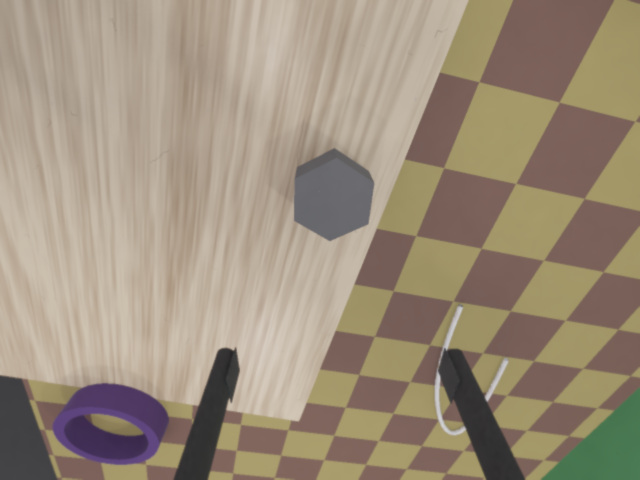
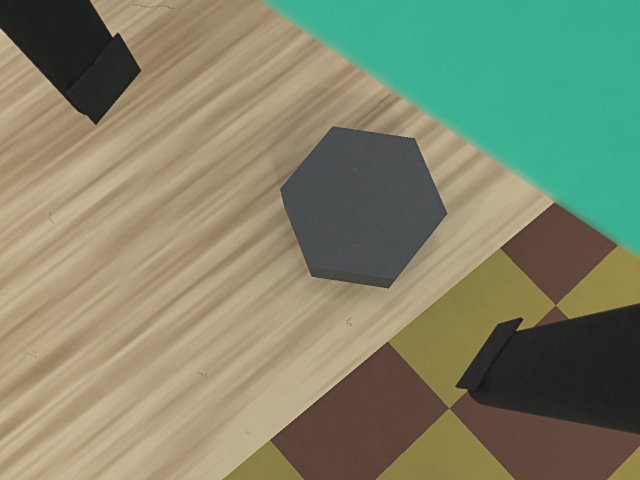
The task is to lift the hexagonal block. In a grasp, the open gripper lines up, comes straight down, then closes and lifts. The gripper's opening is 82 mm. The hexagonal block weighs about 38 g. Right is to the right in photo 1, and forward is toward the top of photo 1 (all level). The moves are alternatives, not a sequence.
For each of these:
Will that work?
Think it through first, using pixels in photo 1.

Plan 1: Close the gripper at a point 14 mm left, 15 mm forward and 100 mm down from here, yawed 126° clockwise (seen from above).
Open fingertips: [275, 260] and [349, 169]
Their height above the table: 10 mm
Way in: a finger hits the hexagonal block at [342, 168].
Answer: No

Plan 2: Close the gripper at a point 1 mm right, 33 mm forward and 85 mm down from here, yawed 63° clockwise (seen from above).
Open fingertips: [302, 138] and [361, 256]
Their height above the table: 26 mm
Way in: clear.
Between the pads: nothing. They close 3 mm short of it.
Answer: No

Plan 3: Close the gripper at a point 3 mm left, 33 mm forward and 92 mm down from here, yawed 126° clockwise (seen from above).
Open fingertips: [289, 244] and [372, 141]
Their height above the table: 19 mm
Way in: clear.
The fingers overlap it by 4 mm from their tips.
Width at the pads: 46 mm
Once gripped, the pads press on it head-on.
Weight: about 38 g
Center of mass: [332, 195], 3 mm horizontally from the middle of where it's gripped
The pads can hold that.
Answer: Yes

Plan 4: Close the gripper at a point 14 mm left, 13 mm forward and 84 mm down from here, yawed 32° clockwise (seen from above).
Open fingertips: [248, 199] and [362, 263]
Their height above the table: 26 mm
Way in: clear.
Between the pads: nothing. They close 3 mm short of it.
Answer: No

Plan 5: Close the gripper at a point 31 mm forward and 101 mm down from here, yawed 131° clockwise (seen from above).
Open fingertips: [290, 237] and [379, 146]
Their height above the table: 9 mm
Way in: clear.
The fingers overlap it by 14 mm from their tips.
Width at the pads: 47 mm
Once gripped, the pads press on it about 10° from head-on.
Weight: about 38 g
Center of mass: [332, 195], 1 mm horizontally from the middle of where it's gripped
The pads can hold that.
Answer: Yes

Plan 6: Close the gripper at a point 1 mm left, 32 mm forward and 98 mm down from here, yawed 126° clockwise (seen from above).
Open fingertips: [293, 242] and [374, 142]
Their height above the table: 13 mm
Way in: clear.
The fingers overlap it by 10 mm from their tips.
Width at the pads: 46 mm
Once gripped, the pads press on it head-on.
Weight: about 38 g
Center of mass: [332, 195], 1 mm horizontally from the middle of where it's gripped
The pads can hold that.
Answer: Yes

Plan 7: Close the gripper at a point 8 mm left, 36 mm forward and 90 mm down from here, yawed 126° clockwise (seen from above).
Open fingertips: [281, 241] and [364, 136]
Their height above the table: 20 mm
Way in: clear.
The fingers overlap it by 3 mm from their tips.
Width at the pads: 46 mm
Once gripped, the pads press on it head-on.
Weight: about 38 g
Center of mass: [332, 195], 9 mm horizontally from the middle of where it's gripped
The pads can hold that.
Answer: Yes

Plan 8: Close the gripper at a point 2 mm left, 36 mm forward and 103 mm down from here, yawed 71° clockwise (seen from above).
Open fingertips: [306, 122] and [346, 241]
Their height above the table: 8 mm
Way in: clear.
The fingers overlap it by 15 mm from their tips.
Width at the pads: 47 mm
Once gripped, the pads press on it about 5° from head-on.
Weight: about 38 g
Center of mass: [332, 195], 1 mm horizontally from the middle of where it's gripped
The pads can hold that.
Answer: Yes
